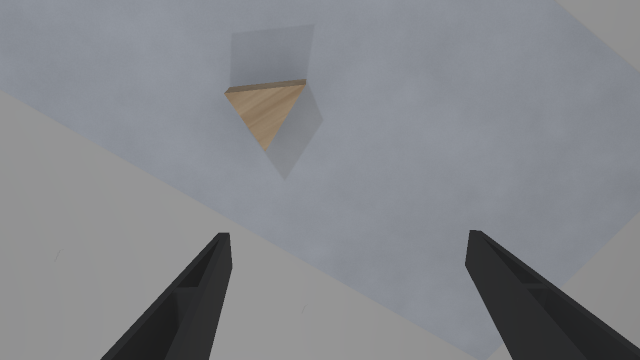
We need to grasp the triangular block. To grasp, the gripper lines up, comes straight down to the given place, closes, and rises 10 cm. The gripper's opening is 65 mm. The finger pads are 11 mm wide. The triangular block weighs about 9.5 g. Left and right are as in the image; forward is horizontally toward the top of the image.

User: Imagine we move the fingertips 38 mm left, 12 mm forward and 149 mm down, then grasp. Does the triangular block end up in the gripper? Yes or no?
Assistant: Yes
